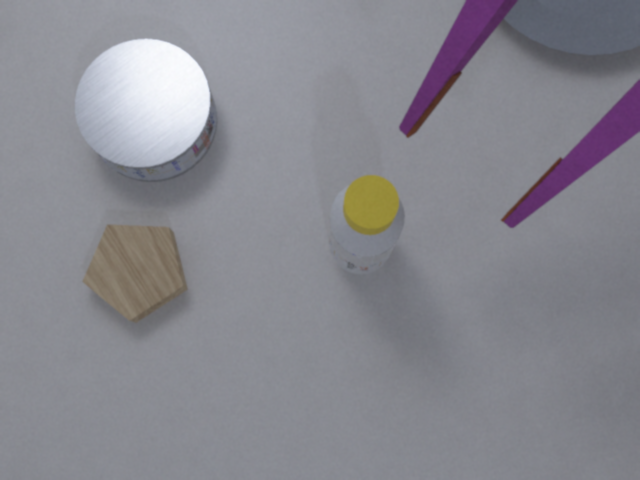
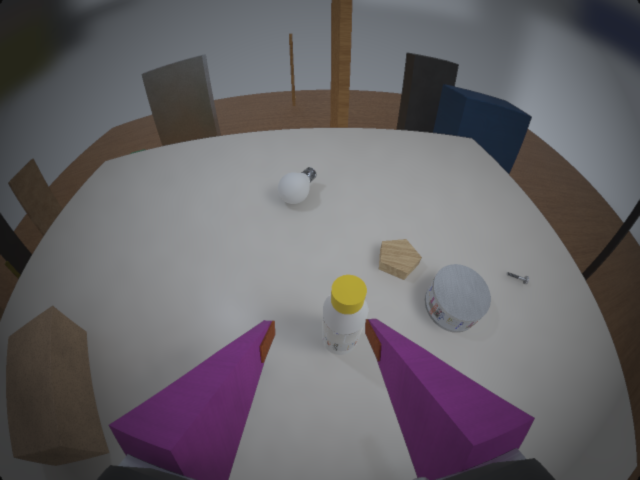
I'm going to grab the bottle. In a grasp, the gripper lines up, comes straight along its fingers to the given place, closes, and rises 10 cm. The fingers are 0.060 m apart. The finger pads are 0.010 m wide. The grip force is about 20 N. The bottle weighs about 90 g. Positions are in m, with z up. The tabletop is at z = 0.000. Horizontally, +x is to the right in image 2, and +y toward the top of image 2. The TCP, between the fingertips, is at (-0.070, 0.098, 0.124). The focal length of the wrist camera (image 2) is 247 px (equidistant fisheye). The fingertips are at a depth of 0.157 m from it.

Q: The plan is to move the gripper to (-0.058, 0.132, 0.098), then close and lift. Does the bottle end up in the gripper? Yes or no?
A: Yes
